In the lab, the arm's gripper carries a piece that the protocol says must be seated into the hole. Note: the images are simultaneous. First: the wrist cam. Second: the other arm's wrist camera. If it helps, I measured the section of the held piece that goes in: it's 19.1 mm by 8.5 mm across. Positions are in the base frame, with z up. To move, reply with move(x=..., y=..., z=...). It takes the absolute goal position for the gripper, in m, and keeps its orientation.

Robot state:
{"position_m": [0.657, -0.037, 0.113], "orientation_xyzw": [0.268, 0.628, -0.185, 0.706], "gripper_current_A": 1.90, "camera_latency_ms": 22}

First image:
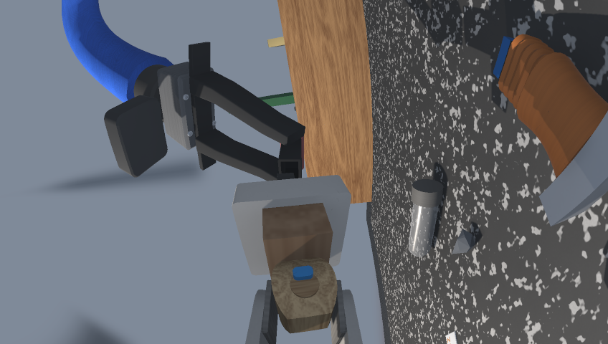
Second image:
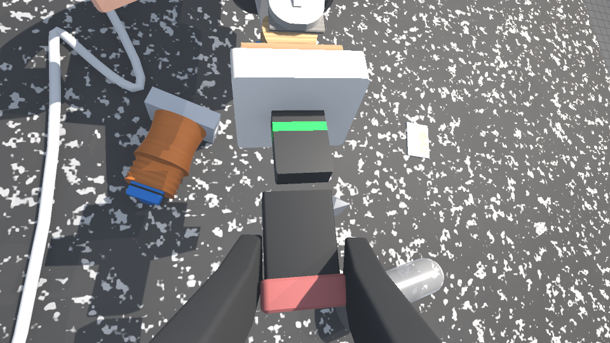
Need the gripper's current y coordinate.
-0.037
